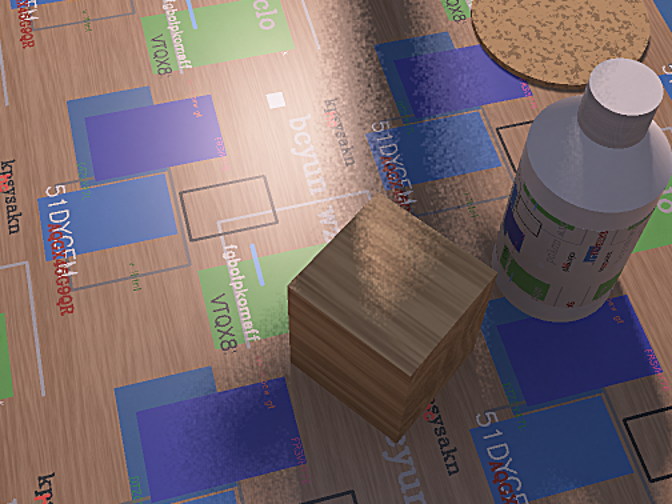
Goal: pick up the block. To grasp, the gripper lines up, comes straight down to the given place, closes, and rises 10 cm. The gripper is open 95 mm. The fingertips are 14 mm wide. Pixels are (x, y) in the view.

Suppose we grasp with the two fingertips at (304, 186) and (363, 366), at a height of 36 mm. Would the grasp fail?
Yes
